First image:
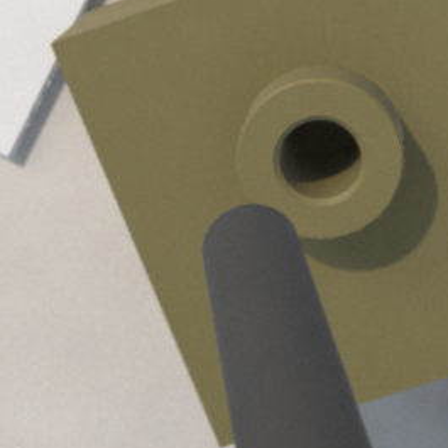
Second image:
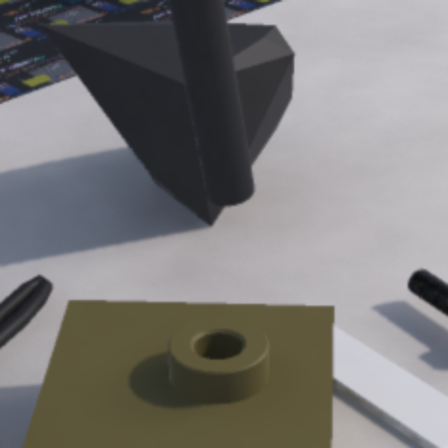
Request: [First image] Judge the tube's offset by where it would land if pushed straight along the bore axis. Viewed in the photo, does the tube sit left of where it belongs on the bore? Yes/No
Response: Yes
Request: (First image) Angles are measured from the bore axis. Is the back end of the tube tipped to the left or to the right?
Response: right
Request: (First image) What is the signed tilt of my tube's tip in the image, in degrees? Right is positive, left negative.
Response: -12°
